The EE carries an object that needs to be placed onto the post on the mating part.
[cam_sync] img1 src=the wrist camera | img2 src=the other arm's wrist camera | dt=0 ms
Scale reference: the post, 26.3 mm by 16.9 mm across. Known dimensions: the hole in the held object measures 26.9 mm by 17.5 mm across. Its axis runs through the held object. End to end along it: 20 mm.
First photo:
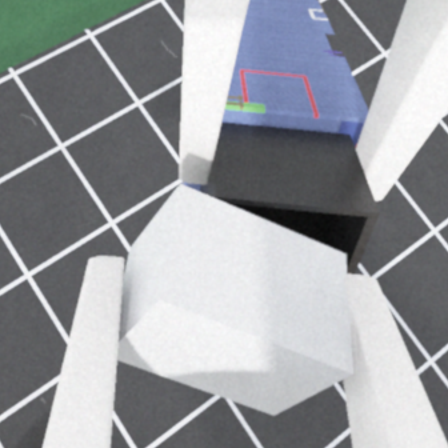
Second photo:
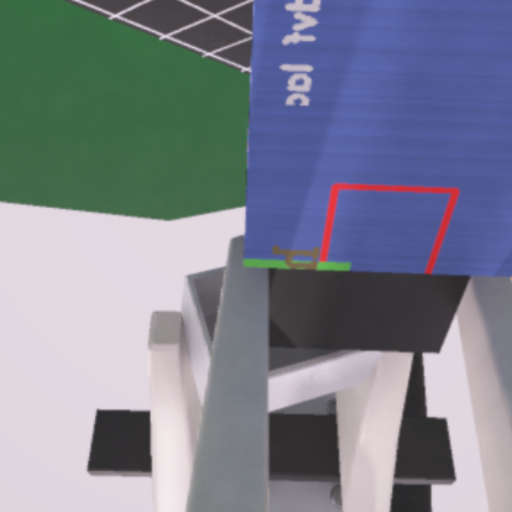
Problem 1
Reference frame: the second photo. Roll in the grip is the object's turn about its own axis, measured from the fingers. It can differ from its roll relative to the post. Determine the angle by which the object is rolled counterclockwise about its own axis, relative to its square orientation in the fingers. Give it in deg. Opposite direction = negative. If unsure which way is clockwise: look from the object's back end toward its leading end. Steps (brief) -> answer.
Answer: Across its leading end, its midline runs from (200, 331) to (368, 287)
Square in the fingers, that would run from (197, 301) to (376, 314)
So it's rolled about 19° clockwise
Answer: -19
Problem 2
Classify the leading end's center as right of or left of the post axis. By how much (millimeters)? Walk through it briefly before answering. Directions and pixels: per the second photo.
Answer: Leading end at (287, 308), post at (345, 302)
Gap along the axis ≈ 2.5 mm
Pushed straight on, it lands at (289, 299)
Its miss has a component of 56.7 px left
Scale that way ≈ 6.39 px/mm
Offset = 56.7 / 6.39 = 8.9 mm
Answer: 8.9 mm left
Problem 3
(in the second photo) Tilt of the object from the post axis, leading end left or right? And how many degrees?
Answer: 8° right
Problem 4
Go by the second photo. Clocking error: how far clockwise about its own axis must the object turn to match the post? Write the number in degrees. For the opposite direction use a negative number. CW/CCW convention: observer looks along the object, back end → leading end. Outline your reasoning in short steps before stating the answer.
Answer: Across its leading end, its midline runs from (200, 331) to (368, 287)
Matched to the post, that would run from (197, 300) to (376, 316)
So it's rolled about 20° clockwise
Answer: -20
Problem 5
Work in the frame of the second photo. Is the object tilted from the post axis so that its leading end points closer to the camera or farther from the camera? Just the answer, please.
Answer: closer
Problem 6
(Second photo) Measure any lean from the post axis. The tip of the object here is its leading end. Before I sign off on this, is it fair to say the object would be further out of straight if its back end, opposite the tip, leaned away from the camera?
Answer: Yes
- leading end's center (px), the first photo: (233, 249)
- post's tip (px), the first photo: (286, 243)
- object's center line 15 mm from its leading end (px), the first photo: (226, 332)
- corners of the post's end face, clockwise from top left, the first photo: (215, 196), (380, 212), (350, 285), (201, 270)
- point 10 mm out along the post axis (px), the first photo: (294, 288)
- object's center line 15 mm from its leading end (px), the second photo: (273, 342)
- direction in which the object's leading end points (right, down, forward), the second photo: [0.12, -0.61, -0.79]
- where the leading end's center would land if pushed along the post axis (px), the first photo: (232, 239)
